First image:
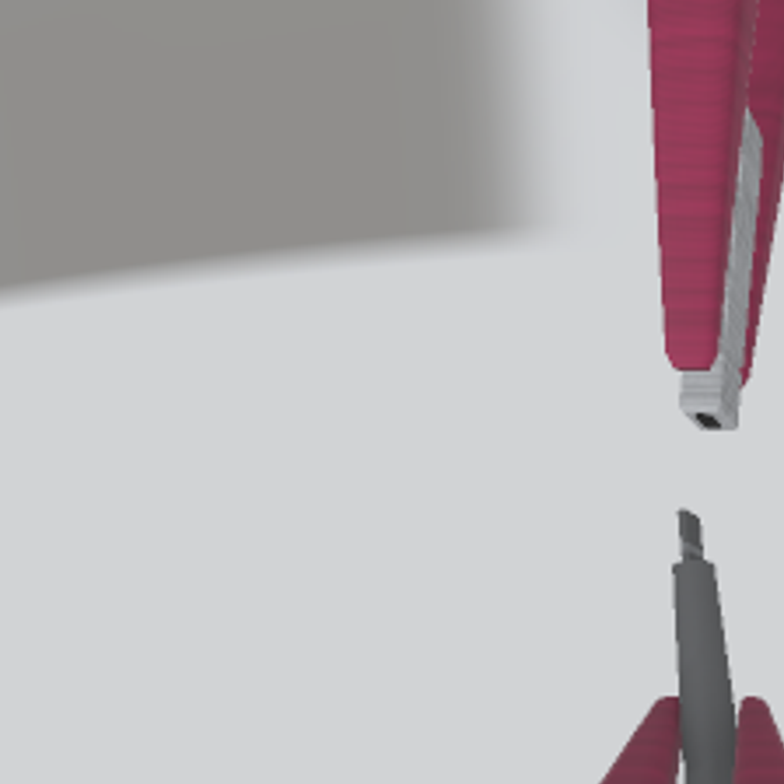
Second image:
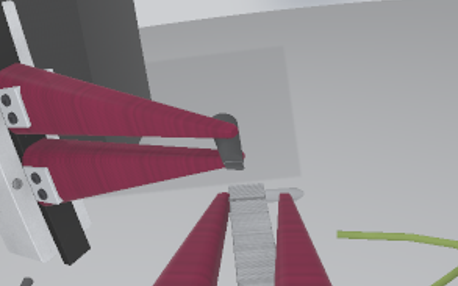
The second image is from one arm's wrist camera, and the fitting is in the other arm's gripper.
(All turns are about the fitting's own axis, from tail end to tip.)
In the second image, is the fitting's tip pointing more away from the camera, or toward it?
Toward
